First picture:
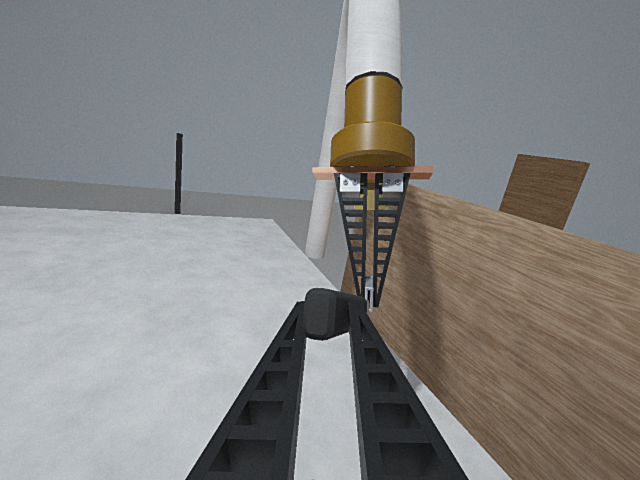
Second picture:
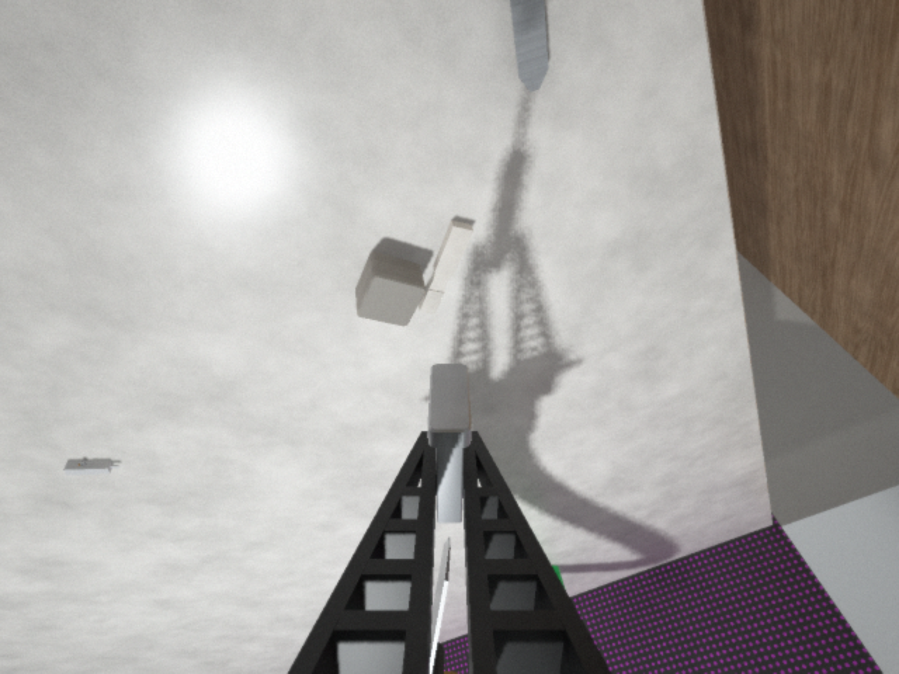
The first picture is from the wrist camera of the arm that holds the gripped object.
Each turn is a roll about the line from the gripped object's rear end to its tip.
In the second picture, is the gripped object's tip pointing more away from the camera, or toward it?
Toward
